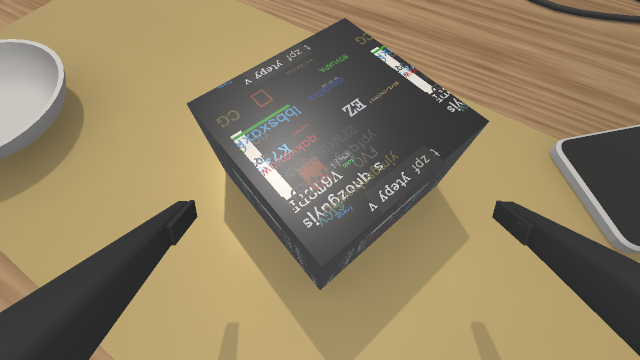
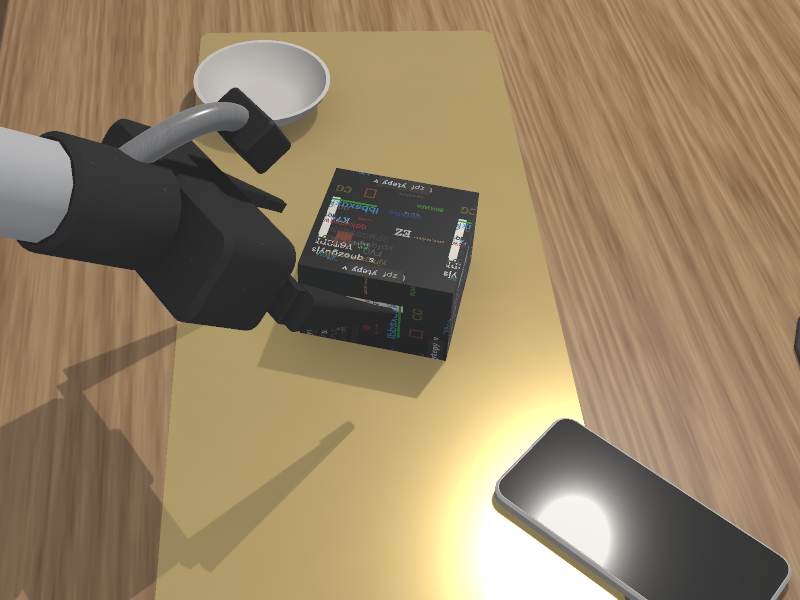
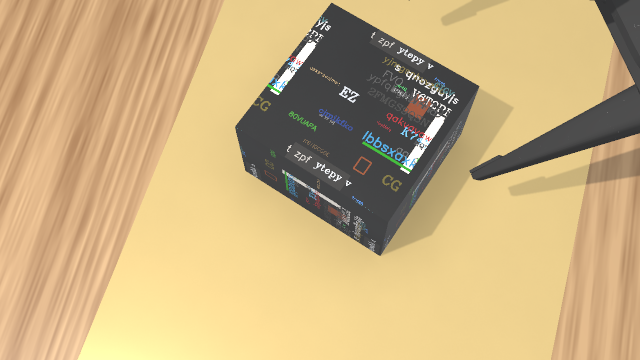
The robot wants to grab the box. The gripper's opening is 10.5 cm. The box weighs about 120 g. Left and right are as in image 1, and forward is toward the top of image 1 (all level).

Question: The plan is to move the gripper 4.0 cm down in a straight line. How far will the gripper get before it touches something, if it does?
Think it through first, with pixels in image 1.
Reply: Path of the gripper's tip: [345, 208] to [338, 240]
Height above the table: 6.1 cm to 2.0 cm
Nothing is in the way.
Answer: All the way
